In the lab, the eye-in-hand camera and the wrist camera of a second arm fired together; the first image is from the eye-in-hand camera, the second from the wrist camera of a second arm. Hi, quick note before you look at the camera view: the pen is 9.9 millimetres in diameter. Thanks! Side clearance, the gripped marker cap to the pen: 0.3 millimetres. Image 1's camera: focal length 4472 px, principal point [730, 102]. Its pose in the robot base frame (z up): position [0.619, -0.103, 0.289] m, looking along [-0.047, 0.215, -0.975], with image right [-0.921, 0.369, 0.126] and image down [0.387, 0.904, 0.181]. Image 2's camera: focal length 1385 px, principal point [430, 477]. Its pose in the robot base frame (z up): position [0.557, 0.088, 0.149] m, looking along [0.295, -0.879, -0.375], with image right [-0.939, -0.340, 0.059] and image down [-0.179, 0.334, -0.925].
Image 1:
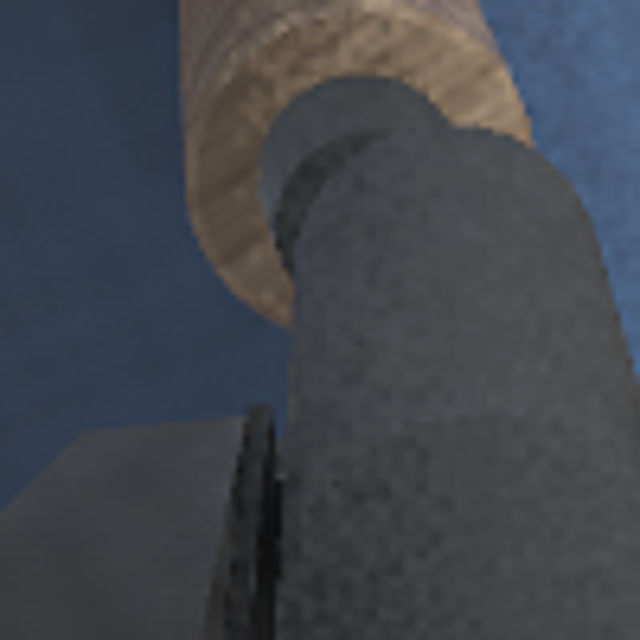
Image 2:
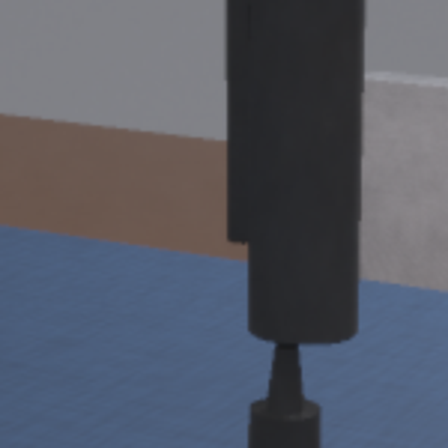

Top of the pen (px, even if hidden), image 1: [382, 265]
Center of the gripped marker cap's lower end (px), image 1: [447, 272]
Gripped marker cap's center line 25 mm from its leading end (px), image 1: [463, 406]
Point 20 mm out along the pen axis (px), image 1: [407, 376]
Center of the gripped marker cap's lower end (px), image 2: [303, 332]
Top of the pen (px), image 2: [286, 345]
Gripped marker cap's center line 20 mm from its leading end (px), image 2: [305, 163]
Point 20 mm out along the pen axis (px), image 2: [290, 181]
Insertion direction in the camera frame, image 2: [-0.06, 0.93, 0.37]
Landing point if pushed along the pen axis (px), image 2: [302, 350]
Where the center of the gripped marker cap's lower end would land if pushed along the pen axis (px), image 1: [444, 260]
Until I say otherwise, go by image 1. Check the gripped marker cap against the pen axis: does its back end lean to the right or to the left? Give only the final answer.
Left
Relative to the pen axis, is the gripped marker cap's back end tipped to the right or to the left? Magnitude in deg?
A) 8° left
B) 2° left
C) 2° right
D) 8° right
B
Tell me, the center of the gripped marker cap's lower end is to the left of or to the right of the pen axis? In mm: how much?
3 mm right
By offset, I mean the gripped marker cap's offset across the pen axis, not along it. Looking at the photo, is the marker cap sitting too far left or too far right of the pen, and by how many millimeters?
Too far right, 3 mm
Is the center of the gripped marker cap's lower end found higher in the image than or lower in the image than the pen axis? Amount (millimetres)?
0 mm
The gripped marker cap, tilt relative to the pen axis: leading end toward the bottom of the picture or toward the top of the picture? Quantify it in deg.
1° down
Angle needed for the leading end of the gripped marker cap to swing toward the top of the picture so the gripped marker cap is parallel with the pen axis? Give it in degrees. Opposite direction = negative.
1
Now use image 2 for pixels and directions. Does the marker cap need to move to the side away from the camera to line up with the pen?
Yes
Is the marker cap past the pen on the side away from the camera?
No
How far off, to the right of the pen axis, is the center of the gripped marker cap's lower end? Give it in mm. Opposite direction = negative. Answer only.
2
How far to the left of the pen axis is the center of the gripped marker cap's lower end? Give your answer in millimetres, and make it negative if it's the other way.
-2
